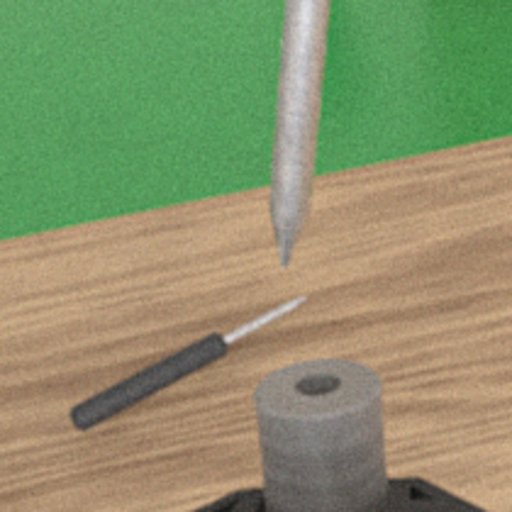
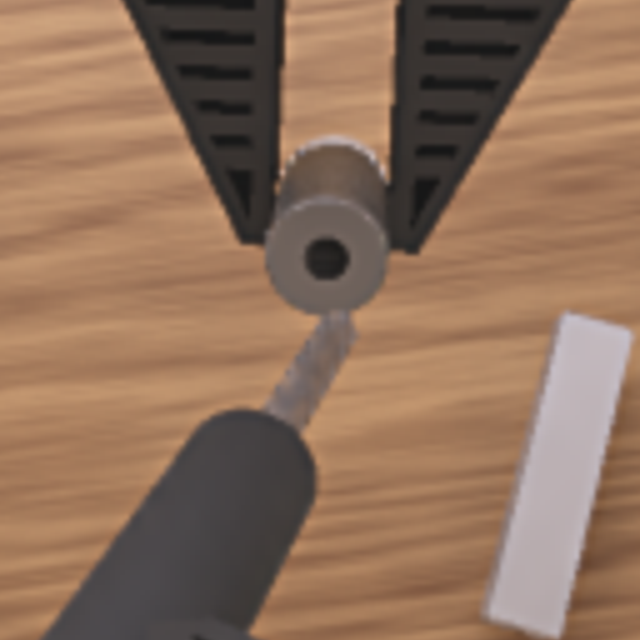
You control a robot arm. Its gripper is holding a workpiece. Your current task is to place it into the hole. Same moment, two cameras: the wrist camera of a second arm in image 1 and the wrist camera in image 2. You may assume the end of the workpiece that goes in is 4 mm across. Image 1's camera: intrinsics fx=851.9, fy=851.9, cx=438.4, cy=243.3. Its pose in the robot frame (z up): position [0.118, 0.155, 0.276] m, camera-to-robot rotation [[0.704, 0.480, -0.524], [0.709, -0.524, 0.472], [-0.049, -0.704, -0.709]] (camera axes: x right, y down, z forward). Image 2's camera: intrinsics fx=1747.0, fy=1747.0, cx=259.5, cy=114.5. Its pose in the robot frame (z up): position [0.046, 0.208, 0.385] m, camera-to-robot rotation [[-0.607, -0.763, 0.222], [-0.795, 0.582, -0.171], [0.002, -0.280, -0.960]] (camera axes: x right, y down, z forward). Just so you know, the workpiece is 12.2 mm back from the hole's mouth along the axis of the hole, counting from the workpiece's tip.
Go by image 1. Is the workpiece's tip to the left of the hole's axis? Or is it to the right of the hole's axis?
left
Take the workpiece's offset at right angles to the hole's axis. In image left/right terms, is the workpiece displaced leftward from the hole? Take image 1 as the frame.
Yes
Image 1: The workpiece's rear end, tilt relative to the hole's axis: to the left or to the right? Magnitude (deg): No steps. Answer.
10° right
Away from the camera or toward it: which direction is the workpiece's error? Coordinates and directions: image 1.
Away from the camera.
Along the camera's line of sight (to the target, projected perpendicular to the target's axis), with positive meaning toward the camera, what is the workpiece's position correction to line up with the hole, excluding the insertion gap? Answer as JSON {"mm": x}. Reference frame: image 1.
{"mm": 2.4}
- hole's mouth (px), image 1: (317, 384)
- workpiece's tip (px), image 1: (284, 267)
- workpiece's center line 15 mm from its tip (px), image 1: (297, 119)
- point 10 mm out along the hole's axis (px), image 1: (309, 293)
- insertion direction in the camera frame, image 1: [0.04, 0.95, 0.31]
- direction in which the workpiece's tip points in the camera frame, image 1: [-0.13, 0.95, 0.28]
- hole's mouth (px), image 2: (326, 259)
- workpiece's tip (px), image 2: (347, 314)
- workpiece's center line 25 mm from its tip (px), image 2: (292, 404)
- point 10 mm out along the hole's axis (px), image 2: (323, 285)
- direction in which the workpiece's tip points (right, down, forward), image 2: [0.23, -0.19, 0.95]
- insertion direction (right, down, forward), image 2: [0.07, -0.19, 0.98]
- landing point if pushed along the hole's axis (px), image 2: (349, 279)
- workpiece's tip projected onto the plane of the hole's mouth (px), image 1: (295, 376)
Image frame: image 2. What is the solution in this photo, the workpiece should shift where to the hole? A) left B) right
A
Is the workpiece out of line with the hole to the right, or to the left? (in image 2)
right
